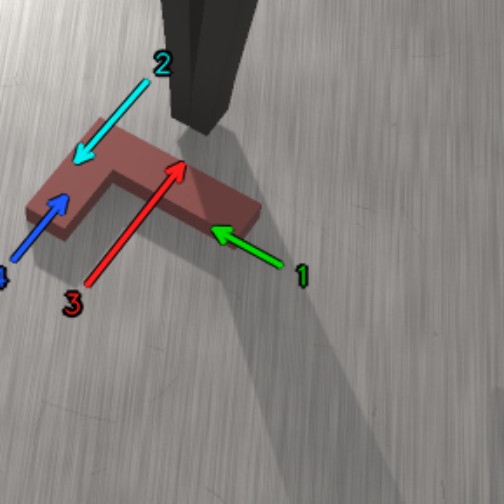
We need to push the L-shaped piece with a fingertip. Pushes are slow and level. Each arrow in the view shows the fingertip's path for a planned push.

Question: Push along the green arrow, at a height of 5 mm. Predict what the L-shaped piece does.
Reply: It slides along with almost no turn.

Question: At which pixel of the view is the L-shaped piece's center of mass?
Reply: [136, 186]

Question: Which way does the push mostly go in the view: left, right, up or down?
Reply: left
